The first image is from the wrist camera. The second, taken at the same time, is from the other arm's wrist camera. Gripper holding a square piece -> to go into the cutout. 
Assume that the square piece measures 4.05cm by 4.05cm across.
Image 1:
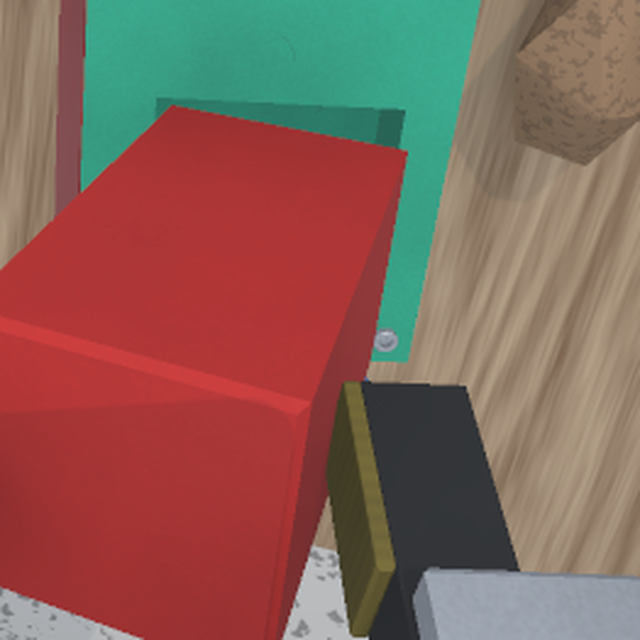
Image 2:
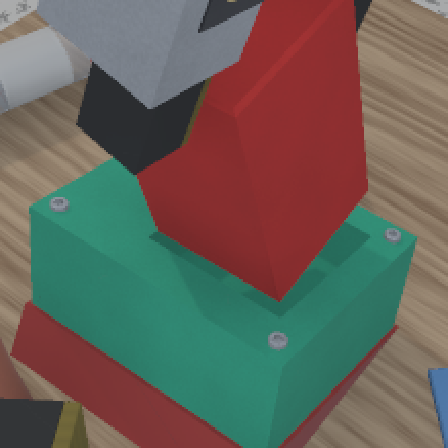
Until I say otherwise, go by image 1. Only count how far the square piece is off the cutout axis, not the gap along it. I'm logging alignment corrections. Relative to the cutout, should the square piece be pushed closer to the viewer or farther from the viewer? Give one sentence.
It should be pushed farther from the viewer.
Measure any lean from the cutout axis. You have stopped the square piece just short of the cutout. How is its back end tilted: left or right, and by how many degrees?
Left, 20°
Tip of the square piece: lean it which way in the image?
Left
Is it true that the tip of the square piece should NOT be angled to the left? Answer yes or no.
no
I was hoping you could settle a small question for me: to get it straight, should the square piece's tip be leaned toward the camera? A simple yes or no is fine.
Yes
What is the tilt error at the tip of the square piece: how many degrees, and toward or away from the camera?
9° away from the camera
